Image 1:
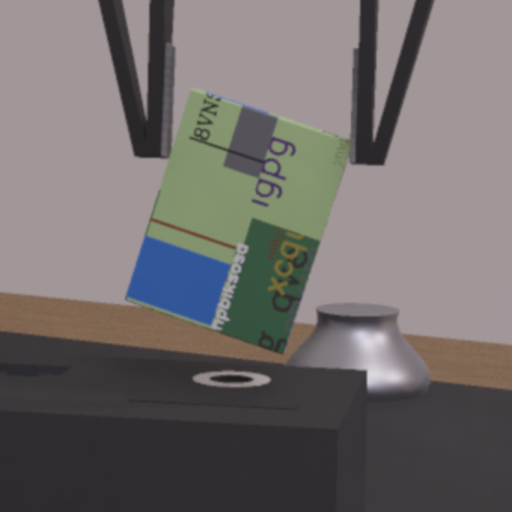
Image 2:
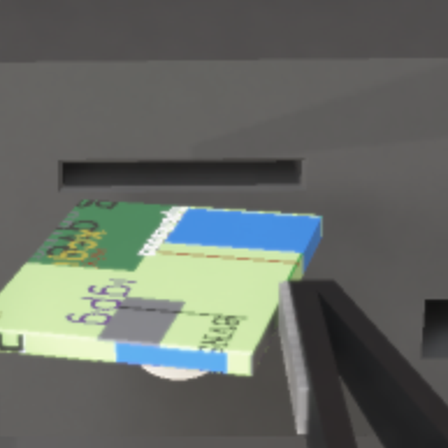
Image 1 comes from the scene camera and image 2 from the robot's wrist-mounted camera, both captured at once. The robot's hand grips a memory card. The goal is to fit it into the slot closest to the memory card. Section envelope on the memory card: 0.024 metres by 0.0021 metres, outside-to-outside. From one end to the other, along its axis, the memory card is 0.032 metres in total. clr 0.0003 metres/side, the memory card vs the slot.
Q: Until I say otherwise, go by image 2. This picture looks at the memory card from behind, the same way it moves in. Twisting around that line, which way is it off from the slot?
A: Counterclockwise.
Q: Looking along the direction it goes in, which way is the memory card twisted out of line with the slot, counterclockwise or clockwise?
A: It's twisted 2° counterclockwise out of line.
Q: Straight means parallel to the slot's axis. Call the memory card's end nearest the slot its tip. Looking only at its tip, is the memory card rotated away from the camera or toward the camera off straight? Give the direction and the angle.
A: Away from the camera, 4°
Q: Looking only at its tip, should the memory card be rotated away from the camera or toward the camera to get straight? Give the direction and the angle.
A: Toward the camera, 4°
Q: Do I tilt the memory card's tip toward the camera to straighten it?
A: Yes.
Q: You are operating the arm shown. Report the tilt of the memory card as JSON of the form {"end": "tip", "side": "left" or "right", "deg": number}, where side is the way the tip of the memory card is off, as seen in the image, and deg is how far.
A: {"end": "tip", "side": "right", "deg": 17}
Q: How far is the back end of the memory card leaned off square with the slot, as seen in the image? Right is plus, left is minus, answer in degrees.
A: -17°
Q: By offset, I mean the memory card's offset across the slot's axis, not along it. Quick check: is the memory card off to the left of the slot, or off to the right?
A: It's off to the right.
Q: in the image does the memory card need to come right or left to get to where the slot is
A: left
